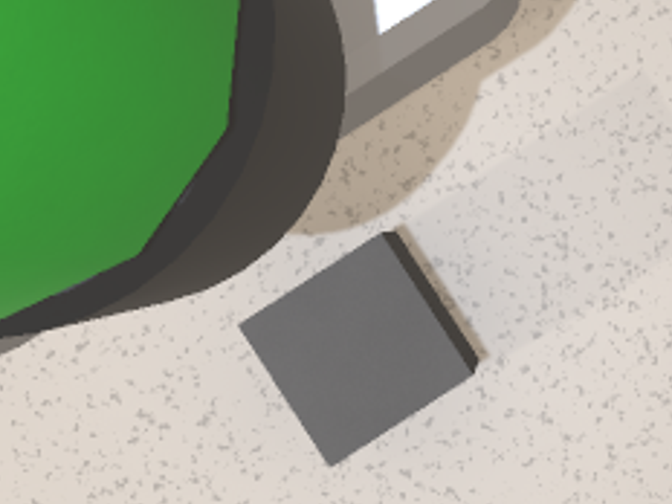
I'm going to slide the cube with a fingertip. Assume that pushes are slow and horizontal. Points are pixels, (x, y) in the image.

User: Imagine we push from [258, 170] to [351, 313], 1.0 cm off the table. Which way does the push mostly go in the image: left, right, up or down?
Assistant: down

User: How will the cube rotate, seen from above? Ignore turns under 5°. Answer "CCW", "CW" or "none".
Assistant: none
